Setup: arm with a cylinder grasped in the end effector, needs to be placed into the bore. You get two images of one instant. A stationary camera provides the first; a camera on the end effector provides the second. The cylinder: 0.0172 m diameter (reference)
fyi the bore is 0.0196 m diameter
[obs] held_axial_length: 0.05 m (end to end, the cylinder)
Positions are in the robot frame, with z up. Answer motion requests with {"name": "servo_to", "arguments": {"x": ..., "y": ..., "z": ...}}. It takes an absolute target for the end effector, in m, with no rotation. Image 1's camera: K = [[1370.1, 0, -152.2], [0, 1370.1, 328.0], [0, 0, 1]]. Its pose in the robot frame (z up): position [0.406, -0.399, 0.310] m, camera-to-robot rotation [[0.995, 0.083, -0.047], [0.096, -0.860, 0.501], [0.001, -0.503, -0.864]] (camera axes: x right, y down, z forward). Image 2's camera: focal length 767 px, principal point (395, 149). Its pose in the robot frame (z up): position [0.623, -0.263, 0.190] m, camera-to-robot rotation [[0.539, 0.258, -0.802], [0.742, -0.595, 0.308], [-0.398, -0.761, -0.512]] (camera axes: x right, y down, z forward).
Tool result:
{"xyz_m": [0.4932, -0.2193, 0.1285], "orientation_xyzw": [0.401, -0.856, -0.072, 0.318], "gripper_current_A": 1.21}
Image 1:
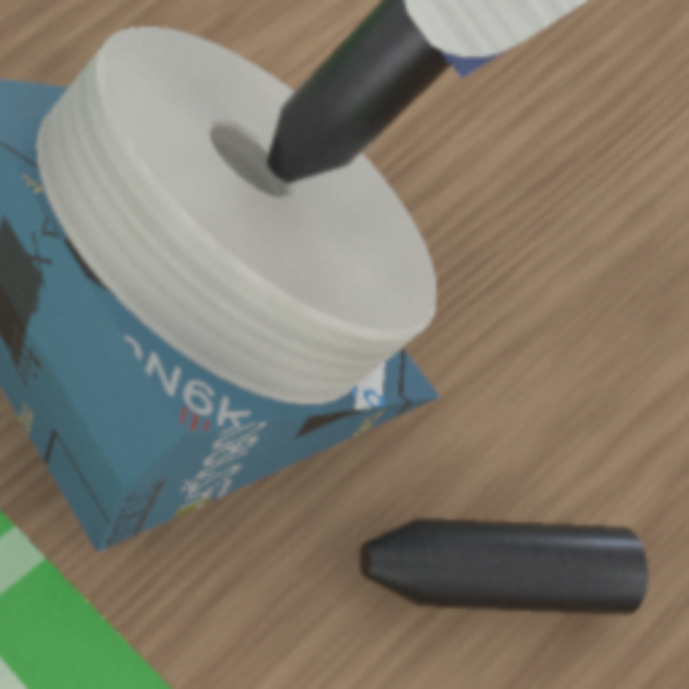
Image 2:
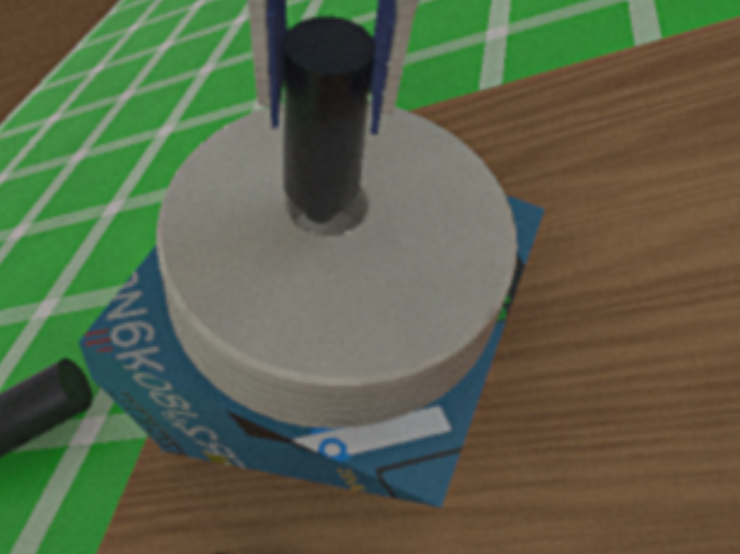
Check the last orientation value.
[0.401, -0.856, -0.072, 0.318]
